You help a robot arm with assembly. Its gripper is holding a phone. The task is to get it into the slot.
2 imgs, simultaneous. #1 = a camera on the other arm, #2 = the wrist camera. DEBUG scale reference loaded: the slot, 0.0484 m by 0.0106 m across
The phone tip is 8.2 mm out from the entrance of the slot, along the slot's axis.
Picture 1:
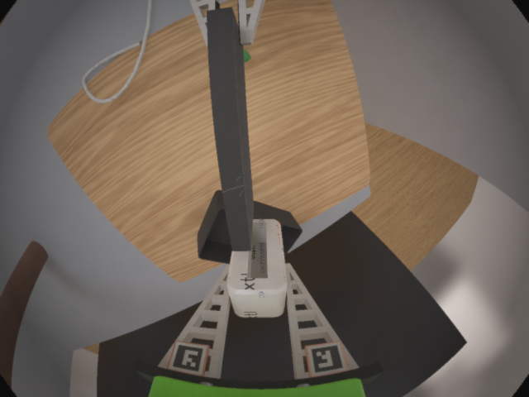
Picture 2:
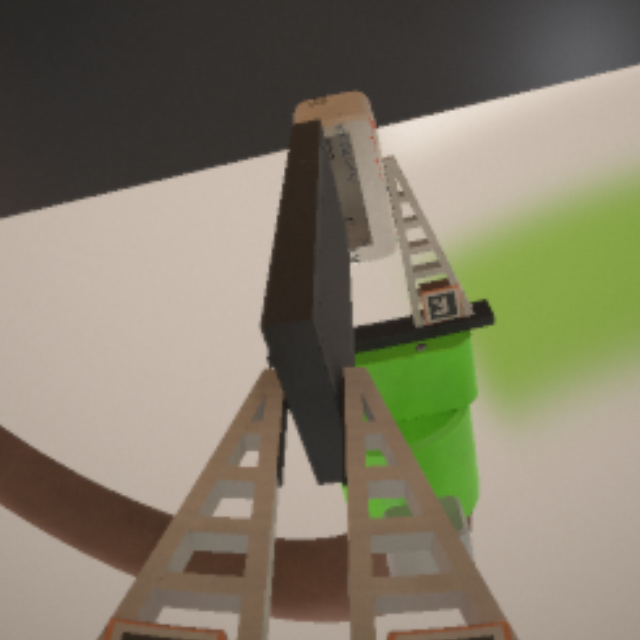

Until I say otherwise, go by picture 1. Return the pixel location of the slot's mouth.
(258,246)
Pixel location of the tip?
(244,225)
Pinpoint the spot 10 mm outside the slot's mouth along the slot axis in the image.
(257,233)
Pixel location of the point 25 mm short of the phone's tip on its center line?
(240,188)
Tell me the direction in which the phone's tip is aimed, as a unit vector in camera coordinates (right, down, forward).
[0.05, 0.88, 0.47]
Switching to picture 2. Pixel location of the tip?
(321,183)
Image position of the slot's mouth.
(348,193)
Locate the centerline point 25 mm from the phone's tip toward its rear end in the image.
(320,215)
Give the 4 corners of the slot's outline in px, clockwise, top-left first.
(320,138), (349,132), (373,244), (346,249)
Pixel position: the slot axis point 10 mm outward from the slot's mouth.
(349,206)
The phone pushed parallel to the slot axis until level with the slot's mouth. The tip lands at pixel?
(321,173)
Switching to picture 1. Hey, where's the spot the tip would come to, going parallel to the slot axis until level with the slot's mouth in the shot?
(245,235)
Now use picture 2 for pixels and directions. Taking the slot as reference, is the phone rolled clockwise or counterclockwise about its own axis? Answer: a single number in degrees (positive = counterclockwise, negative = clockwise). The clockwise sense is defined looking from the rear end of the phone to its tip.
0
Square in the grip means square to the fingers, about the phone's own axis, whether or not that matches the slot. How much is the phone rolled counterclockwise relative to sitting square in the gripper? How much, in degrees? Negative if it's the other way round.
11
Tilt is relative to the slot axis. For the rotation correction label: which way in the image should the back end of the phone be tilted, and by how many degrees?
Right, 2°
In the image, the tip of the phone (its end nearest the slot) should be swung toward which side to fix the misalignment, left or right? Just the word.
left
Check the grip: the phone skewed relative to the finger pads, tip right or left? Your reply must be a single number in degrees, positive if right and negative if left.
0
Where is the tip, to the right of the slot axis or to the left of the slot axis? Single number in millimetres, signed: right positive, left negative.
-9.3
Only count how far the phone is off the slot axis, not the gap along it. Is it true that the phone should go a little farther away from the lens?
Yes
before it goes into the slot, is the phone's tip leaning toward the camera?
no
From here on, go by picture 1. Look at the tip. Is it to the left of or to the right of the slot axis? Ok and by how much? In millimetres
7.0 mm left
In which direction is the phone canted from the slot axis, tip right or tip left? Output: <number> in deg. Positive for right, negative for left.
1
